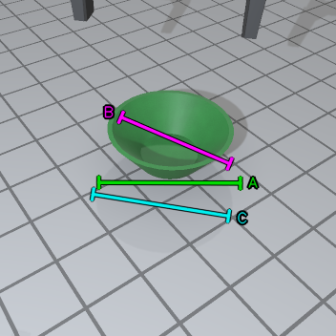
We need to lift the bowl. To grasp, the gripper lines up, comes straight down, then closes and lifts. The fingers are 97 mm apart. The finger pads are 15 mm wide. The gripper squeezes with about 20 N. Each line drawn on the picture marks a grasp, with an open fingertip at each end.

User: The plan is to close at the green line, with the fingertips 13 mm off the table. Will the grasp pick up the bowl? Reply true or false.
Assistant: false
